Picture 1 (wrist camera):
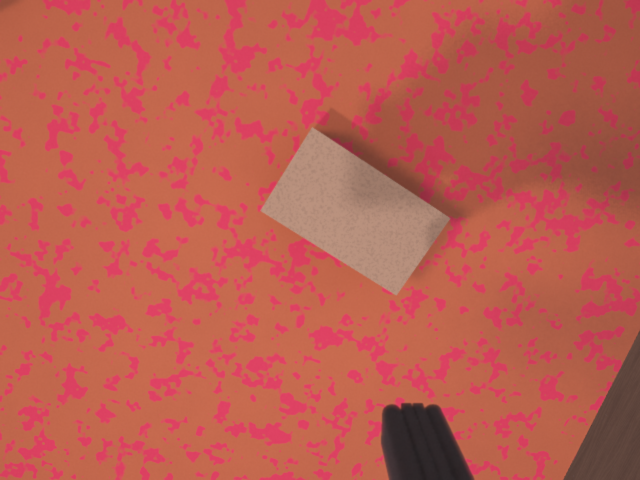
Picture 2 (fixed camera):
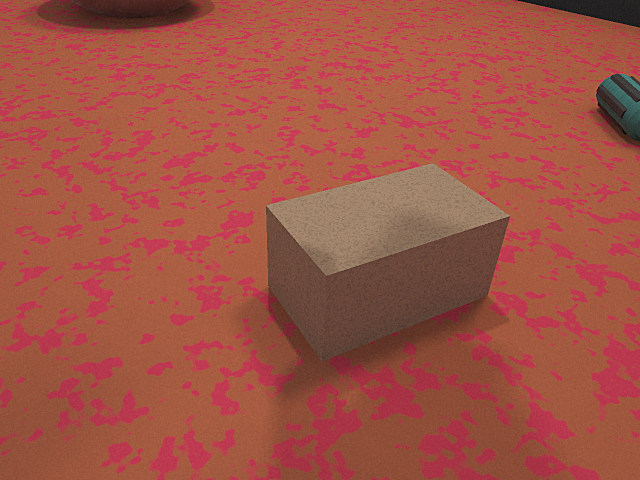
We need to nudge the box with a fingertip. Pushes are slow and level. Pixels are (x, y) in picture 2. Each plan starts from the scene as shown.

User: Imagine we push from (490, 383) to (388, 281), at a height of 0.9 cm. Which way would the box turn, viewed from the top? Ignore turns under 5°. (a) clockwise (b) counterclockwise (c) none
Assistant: c

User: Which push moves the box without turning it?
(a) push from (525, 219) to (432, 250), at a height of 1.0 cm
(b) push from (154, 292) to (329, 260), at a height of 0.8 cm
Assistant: (a)

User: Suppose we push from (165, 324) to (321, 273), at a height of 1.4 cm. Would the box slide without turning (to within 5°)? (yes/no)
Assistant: yes

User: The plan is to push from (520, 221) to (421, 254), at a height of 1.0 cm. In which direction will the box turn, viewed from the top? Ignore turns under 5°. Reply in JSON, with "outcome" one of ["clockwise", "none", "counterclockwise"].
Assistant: {"outcome": "none"}

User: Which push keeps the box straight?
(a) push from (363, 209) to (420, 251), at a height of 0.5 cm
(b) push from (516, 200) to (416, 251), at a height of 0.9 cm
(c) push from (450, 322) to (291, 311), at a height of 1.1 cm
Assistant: (b)
